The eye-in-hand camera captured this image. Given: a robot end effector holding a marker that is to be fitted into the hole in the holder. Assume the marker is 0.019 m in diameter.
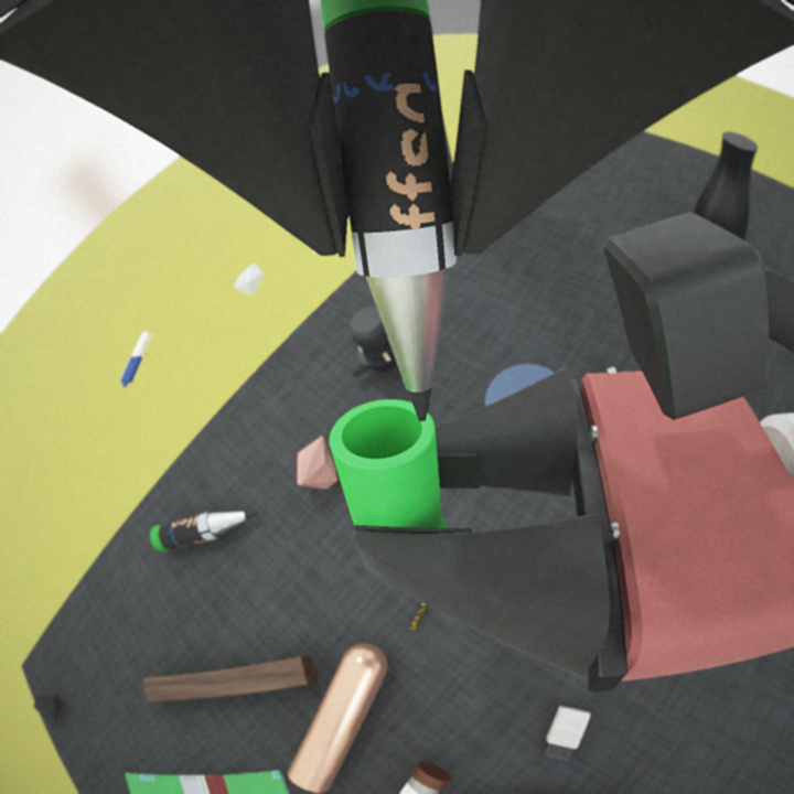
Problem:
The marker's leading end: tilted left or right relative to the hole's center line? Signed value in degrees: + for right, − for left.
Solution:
-1
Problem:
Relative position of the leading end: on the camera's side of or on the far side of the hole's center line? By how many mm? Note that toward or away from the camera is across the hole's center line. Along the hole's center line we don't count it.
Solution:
camera's side, 5.0 mm
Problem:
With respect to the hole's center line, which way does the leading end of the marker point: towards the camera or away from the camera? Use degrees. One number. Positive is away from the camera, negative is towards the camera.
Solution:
-5
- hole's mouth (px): [381, 430]
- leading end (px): [422, 419]
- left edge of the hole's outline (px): [341, 436]
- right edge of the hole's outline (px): [422, 424]
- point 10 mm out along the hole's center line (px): [375, 397]
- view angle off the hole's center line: 50°
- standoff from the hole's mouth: 5.6 mm
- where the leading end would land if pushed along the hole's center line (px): [424, 438]
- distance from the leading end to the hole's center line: 11.0 mm
